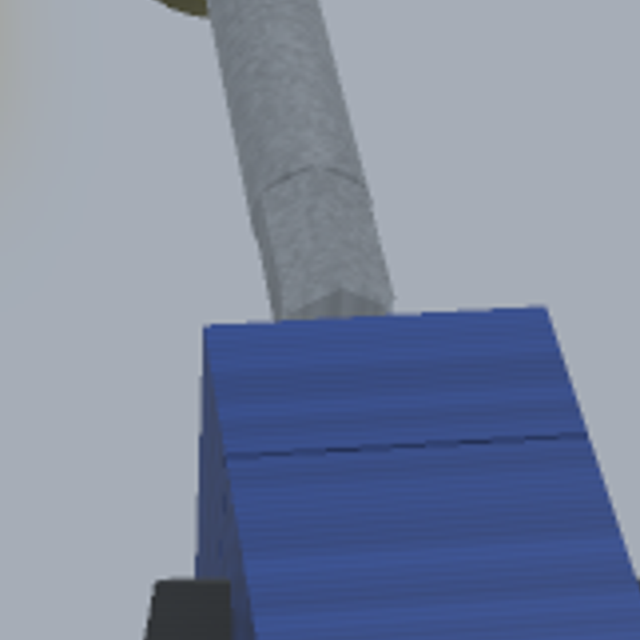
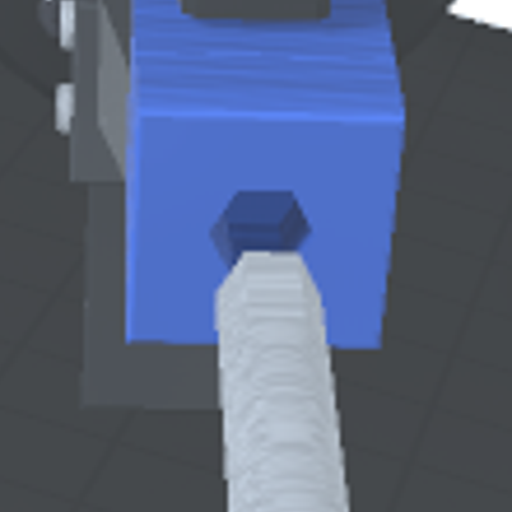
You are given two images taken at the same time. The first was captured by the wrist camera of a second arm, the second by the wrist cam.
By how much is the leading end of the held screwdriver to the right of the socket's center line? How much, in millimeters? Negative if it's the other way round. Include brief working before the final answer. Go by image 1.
Tip at (338, 330), socket at (360, 442)
Gap along the axis ≈ 8.7 mm
Pushed straight in, it lands at (363, 442)
Its miss has a component of 2.9 px right
Scale that way ≈ 19.41 px/mm
Offset = 2.9 / 19.41 = 0.1 mm
So: 0.1
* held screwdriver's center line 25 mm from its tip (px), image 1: (276, 63)
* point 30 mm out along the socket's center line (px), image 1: (282, 100)
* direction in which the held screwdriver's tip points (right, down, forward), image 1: [0.08, 0.69, -0.72]
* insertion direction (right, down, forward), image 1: [0.09, 0.69, -0.72]
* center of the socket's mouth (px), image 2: (261, 235)
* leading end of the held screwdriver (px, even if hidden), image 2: (267, 292)
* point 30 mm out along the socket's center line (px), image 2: (282, 459)
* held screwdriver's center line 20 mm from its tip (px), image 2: (282, 446)
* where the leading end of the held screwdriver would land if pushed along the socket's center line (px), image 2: (262, 233)
